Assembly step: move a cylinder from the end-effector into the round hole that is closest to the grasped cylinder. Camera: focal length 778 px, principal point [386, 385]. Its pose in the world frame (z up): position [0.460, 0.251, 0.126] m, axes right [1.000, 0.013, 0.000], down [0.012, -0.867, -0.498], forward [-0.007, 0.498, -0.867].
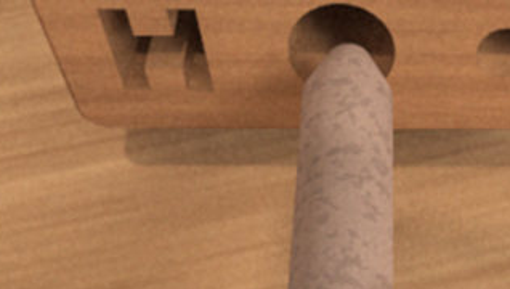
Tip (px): [348, 63]
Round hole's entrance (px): [341, 52]
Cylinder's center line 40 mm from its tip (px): [342, 252]
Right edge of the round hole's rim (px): [395, 57]
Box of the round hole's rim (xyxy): [287, 3, 395, 96]
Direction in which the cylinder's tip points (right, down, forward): [0.00, -0.87, 0.49]
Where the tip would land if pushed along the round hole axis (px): [349, 57]

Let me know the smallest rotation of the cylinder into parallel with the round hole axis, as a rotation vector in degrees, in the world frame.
[-1, 0, 0]

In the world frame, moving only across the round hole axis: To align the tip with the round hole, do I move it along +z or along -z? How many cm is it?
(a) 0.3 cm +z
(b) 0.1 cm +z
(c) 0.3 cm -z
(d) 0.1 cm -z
b

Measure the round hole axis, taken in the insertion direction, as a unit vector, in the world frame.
[-0.01, 1.00, 0.00]

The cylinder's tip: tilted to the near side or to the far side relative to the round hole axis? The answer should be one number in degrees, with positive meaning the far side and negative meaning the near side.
-1
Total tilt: 1°
